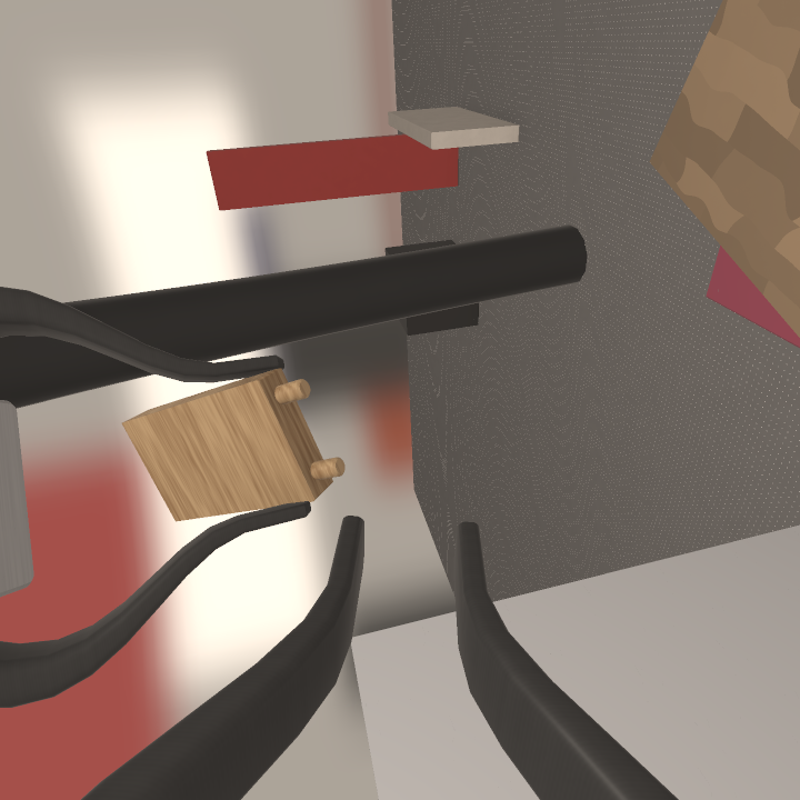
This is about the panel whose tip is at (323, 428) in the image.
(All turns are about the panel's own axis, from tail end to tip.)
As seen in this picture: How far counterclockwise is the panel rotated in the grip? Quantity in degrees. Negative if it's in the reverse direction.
19.5
